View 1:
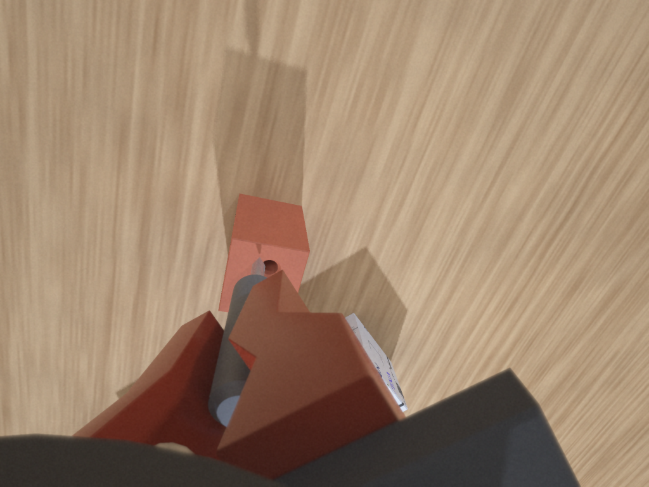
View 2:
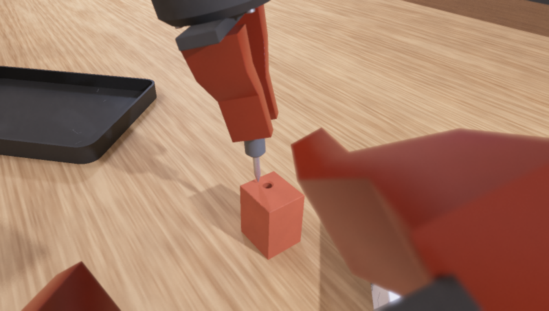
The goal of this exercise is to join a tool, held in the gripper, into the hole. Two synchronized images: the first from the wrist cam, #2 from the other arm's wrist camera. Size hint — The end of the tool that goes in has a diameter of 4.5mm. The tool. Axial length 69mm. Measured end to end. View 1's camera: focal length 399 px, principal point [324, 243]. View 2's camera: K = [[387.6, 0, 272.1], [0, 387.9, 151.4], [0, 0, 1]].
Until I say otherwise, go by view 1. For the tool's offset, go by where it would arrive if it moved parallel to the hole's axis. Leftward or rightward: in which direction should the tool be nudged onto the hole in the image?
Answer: Rightward

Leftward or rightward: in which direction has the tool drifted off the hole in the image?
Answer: Leftward

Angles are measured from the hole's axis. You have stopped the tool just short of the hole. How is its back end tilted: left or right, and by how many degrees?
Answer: Left, 2°

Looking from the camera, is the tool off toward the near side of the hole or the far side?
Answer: Near side

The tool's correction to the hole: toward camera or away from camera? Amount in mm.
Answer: Away from camera, 5 mm.

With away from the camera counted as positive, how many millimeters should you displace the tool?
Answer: 5 mm

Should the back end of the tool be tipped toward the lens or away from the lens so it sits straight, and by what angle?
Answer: Away from the lens, 4°

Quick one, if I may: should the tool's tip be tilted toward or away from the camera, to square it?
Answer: Toward

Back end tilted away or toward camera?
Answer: toward
